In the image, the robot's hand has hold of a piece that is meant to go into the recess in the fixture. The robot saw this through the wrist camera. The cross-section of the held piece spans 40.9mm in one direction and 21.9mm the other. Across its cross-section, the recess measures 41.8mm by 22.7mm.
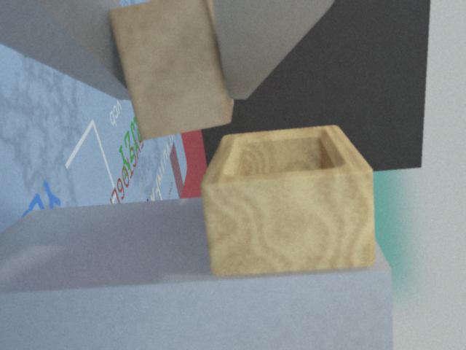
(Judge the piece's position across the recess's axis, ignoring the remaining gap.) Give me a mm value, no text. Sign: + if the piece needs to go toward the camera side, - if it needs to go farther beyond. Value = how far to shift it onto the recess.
12
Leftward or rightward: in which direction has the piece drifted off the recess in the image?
Leftward
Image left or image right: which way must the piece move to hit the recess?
Image right
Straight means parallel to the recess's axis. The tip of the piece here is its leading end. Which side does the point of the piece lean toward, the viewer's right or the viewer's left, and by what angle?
The viewer's right, 5°
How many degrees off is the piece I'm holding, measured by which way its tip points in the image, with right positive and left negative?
5°
